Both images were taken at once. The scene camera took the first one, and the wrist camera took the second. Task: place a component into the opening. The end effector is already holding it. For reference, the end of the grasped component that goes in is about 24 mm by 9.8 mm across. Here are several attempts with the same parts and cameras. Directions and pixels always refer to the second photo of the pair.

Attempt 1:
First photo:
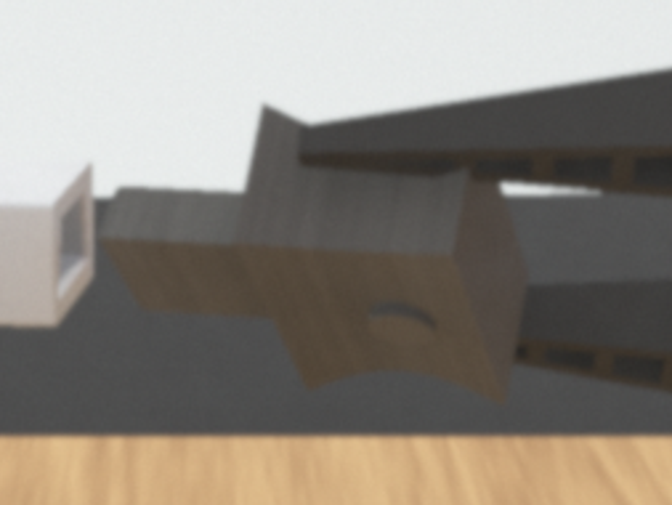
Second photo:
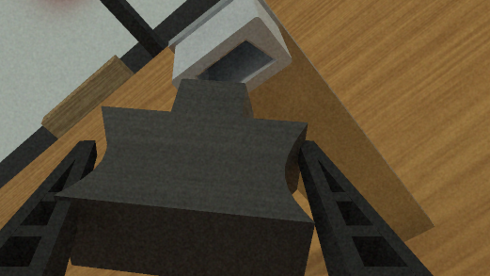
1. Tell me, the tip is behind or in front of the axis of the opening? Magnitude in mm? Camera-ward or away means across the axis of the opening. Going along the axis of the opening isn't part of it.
2 mm behind

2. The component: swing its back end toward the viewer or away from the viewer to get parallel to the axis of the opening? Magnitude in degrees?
5.1° toward
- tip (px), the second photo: (213, 94)
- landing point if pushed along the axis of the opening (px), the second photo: (212, 80)

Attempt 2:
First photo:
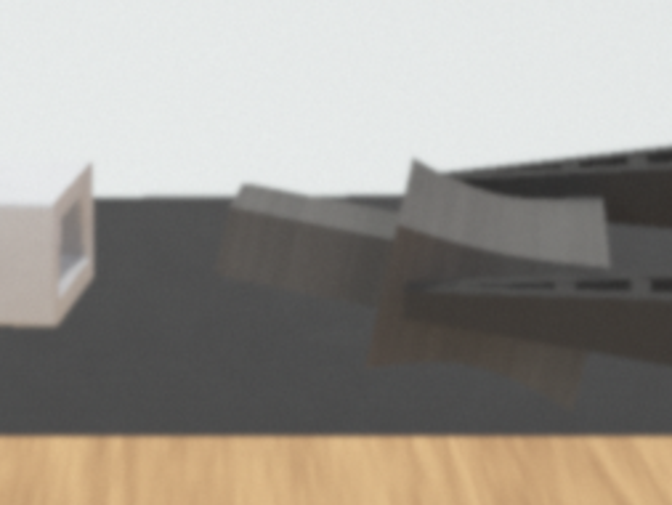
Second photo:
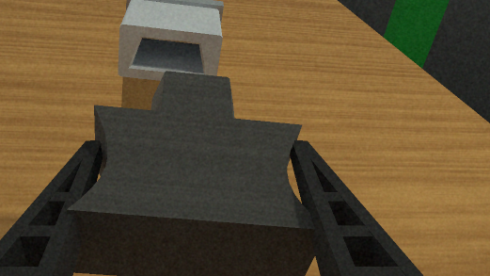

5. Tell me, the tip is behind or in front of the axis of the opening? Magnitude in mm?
1 mm in front

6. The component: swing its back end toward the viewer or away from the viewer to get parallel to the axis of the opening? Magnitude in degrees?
10.6° toward
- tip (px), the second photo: (195, 87)
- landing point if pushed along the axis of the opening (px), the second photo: (195, 56)

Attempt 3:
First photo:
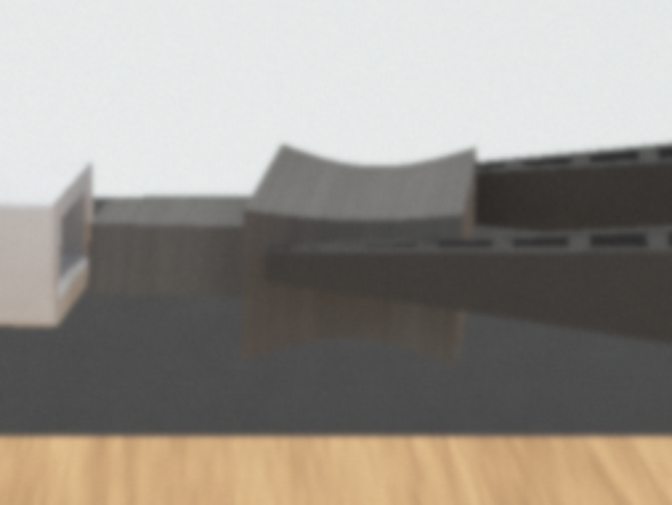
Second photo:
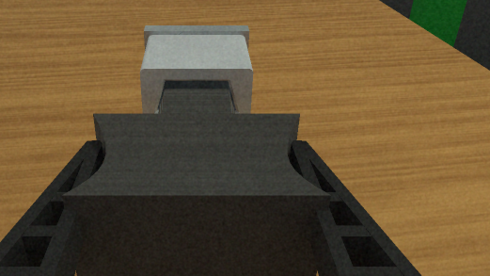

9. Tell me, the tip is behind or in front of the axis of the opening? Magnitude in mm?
0 mm

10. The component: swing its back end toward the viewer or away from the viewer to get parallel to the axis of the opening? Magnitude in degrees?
0.0°
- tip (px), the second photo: (196, 103)
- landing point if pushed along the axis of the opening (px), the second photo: (196, 96)
